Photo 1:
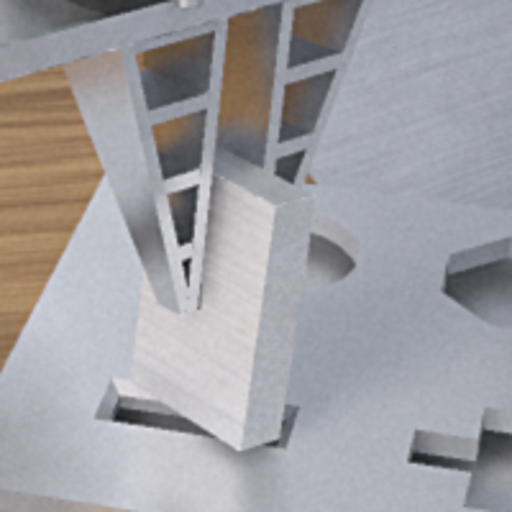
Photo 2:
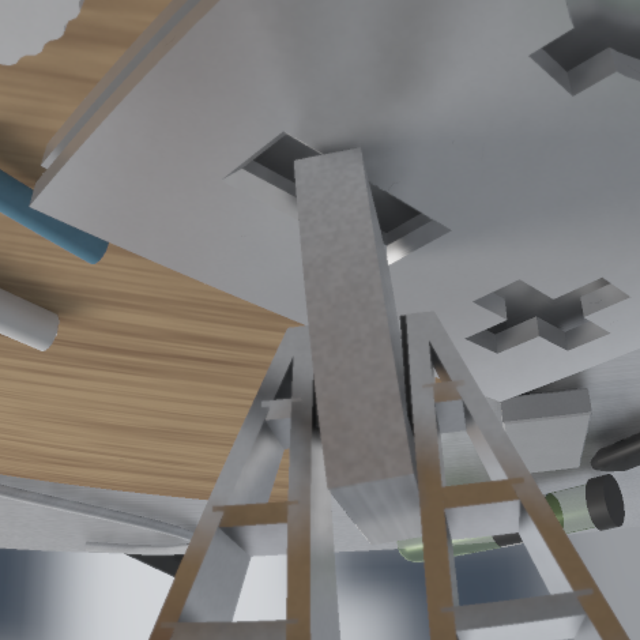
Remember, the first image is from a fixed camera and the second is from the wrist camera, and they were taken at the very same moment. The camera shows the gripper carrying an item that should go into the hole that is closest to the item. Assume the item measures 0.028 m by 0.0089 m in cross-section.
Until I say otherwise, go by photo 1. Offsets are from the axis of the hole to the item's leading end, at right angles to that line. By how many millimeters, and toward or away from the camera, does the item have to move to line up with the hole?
0.6 mm away from the camera.
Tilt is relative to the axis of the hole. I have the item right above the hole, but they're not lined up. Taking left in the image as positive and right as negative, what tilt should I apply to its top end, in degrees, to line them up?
4°
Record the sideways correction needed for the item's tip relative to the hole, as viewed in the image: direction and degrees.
Right, 4°
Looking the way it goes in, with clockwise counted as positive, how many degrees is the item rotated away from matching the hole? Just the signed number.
+37
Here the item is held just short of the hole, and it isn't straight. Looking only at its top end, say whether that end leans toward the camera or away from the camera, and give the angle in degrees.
Away from the camera, 5°
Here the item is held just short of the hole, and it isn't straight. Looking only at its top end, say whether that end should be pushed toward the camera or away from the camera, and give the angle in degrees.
Toward the camera, 5°
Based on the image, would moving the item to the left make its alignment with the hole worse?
No
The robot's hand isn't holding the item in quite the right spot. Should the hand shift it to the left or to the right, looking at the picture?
It should shift it to the left.
